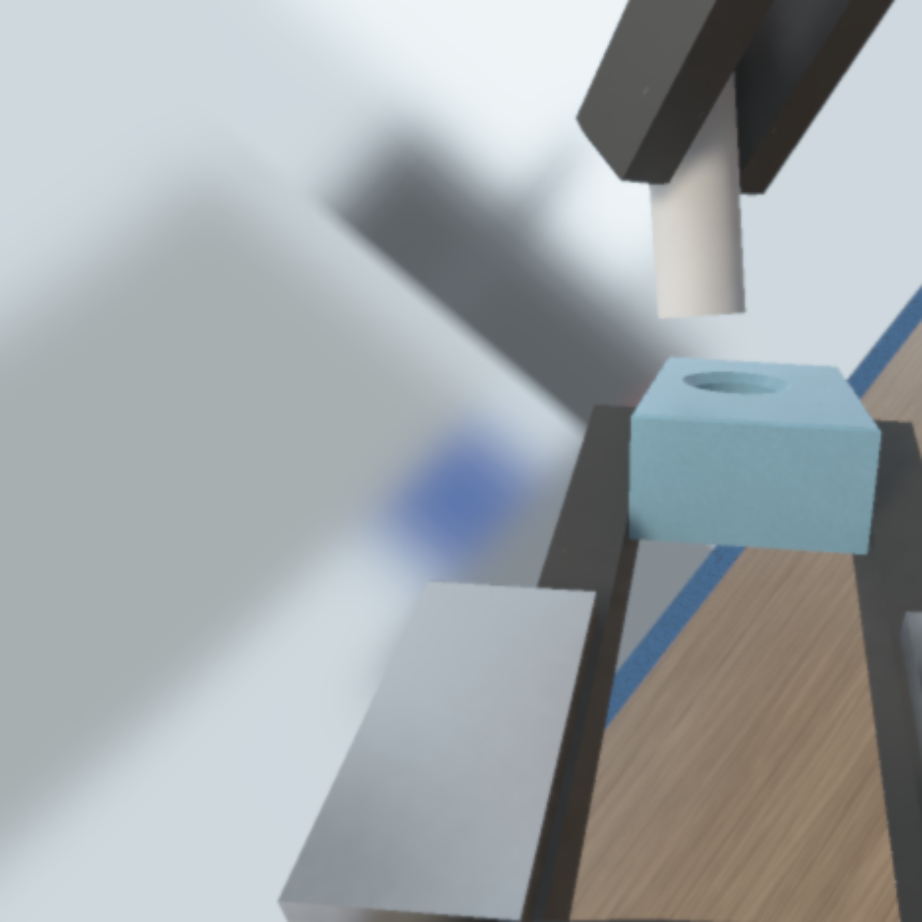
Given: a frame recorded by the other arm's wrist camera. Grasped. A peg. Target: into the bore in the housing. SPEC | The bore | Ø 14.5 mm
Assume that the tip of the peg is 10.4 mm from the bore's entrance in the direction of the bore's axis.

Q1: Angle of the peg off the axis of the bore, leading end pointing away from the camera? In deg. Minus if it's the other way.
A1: -5
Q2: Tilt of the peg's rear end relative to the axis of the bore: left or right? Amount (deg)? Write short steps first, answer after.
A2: Leading end at (702, 315)
20 mm back along its center line: (694, 185)
If it were straight, that would be at (707, 184)
The difference has a component of 14.0 px left
At about 6.45 px/mm, that's 14.0 / 6.45 = 2.2 mm
Its rear end leans asin(2.2 / 20) = 6° that way, so its leading end points right
Answer: Left, 6 deg
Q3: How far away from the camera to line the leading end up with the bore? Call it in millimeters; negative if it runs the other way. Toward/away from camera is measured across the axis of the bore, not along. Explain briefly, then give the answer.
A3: Leading end at (702, 315), bore at (736, 382)
Gap along the axis ≈ 10.4 mm
Pushed straight in, it lands at (699, 379)
Its miss has a component of 1.1 px farther from the camera
Scale that way ≈ 1.19 px/mm
Offset = 1.1 / 1.19 = 0.9 mm
Answer: -0.9
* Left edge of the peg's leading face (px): (658, 317)
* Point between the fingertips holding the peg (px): (673, 167)
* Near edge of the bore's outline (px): (737, 391)
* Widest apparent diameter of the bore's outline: 89 px
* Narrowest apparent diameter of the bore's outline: 17 px
